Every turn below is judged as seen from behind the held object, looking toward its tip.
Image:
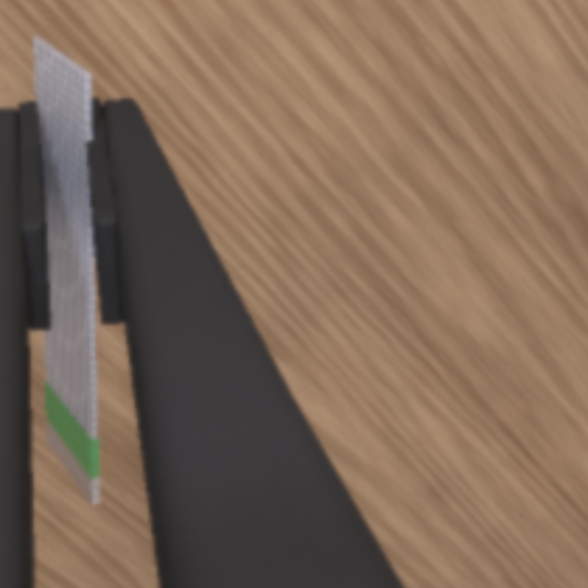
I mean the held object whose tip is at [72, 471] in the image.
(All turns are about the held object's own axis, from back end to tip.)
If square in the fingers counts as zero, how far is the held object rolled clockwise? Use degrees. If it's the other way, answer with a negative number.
-23
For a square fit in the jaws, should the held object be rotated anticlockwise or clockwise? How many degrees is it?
23° clockwise
